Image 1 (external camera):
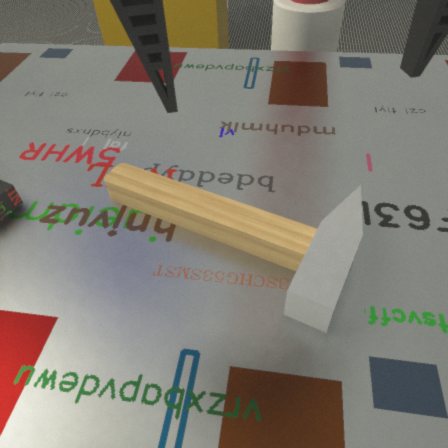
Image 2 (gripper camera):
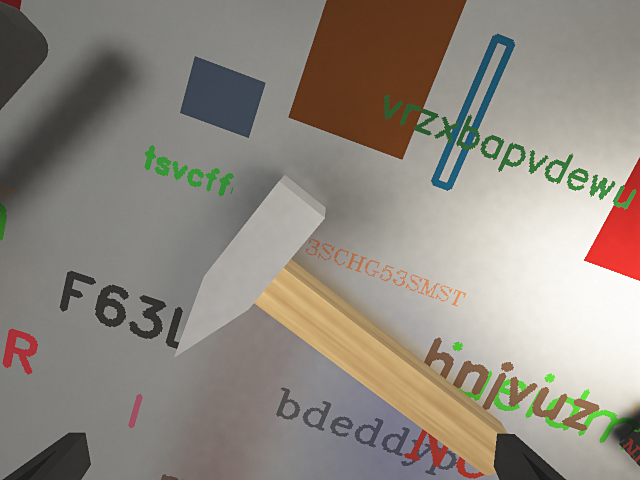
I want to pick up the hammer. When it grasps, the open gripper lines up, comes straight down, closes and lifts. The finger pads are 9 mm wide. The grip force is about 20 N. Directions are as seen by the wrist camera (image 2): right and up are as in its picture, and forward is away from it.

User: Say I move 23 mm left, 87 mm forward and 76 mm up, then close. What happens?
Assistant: A finger catches its edge, and pushes it aside.

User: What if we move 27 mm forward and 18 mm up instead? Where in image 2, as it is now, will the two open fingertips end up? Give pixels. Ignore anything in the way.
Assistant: (136, 346) and (457, 345)

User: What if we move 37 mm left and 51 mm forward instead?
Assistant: (61, 379) and (330, 379)

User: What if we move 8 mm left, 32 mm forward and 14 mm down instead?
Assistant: (117, 442) and (425, 443)

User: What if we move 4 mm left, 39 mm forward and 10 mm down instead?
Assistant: (139, 422) and (432, 422)
